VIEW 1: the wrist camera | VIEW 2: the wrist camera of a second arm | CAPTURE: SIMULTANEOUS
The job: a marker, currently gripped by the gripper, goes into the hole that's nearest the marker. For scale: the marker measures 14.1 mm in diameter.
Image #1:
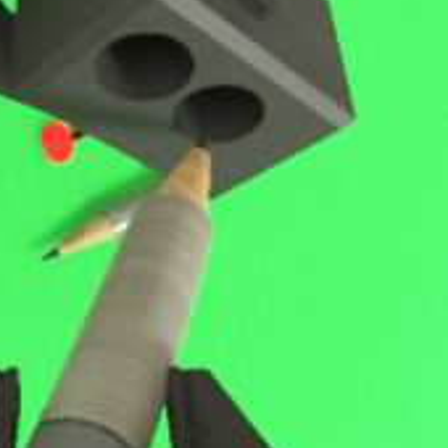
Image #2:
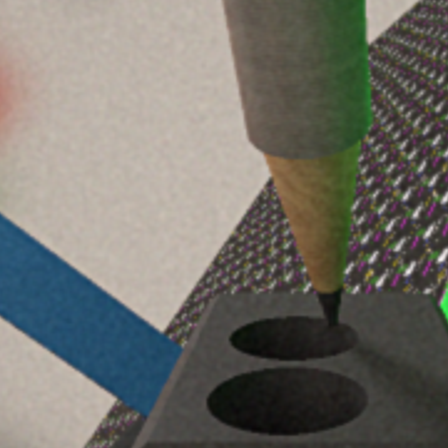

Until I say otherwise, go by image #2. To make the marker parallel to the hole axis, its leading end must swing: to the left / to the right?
left
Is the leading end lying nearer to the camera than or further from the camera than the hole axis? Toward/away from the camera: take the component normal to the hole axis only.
further
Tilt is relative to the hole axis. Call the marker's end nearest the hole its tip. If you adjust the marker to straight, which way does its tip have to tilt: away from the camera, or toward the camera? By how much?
Toward the camera, 28 degrees
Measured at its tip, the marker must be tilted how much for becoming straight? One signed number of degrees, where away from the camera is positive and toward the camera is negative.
-28°
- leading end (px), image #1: (205, 137)
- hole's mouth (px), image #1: (218, 115)
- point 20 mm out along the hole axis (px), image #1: (228, 202)
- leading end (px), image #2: (332, 323)
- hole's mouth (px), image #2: (294, 336)
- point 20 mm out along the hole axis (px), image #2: (293, 193)
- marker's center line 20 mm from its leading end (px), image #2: (319, 211)
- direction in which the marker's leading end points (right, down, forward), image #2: [0.09, 0.75, 0.65]
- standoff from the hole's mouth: 1.2 mm
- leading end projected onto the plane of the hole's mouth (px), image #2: (332, 331)
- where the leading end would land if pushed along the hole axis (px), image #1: (205, 132)
